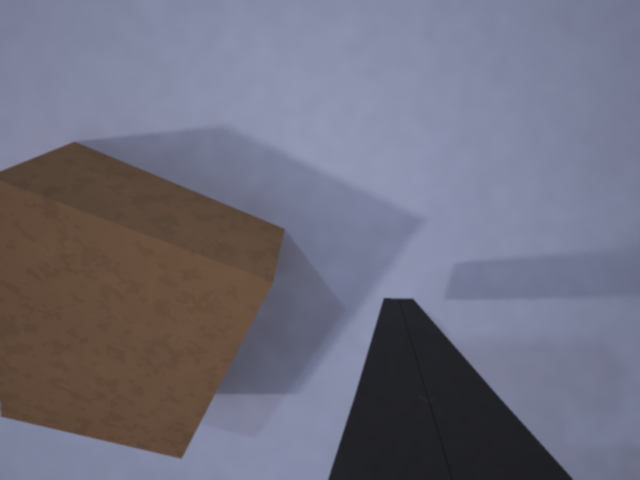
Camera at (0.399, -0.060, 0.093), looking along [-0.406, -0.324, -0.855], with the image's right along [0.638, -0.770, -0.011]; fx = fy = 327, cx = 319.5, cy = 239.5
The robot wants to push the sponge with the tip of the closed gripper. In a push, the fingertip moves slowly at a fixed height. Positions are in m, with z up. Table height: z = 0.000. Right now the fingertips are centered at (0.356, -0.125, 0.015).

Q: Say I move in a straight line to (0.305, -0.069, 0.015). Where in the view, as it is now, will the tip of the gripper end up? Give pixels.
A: (162, 320)

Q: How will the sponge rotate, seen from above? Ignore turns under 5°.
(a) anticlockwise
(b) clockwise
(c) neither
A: a

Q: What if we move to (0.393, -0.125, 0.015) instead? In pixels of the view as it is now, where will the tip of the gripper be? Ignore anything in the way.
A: (493, 239)

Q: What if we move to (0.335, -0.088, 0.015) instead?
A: (261, 295)

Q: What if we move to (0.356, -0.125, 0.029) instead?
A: (403, 351)
